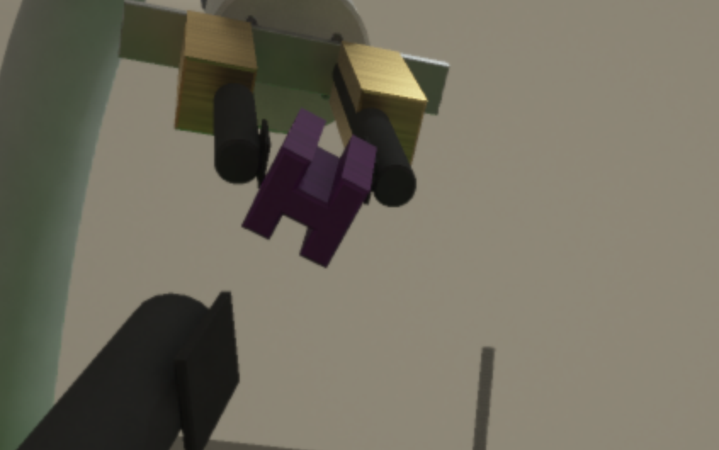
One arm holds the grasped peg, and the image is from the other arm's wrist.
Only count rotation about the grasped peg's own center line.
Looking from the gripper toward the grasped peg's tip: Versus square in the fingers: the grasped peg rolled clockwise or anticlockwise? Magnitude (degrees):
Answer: anticlockwise, 16.2°
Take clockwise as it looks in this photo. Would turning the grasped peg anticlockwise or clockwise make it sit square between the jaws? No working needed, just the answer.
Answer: anticlockwise
